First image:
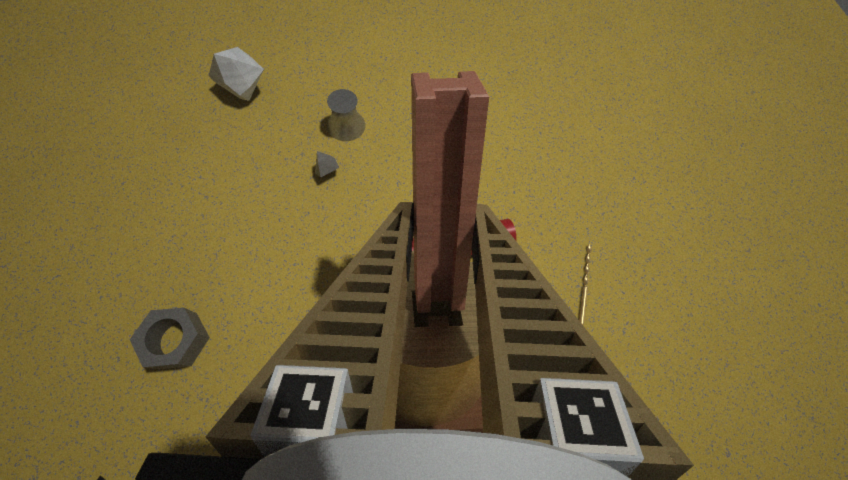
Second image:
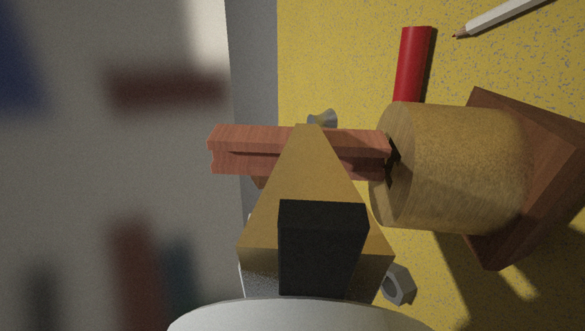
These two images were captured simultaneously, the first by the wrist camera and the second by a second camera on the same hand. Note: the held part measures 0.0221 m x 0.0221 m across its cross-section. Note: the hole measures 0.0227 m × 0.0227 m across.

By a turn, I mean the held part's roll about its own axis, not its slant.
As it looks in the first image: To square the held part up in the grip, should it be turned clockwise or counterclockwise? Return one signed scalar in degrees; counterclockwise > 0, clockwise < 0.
-7
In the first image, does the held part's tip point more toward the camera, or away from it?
Away
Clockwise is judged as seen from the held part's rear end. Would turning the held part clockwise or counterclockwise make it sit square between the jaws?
Clockwise
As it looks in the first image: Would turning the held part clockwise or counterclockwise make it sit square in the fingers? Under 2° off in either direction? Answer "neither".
Clockwise
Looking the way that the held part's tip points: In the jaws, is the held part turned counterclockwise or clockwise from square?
Counterclockwise
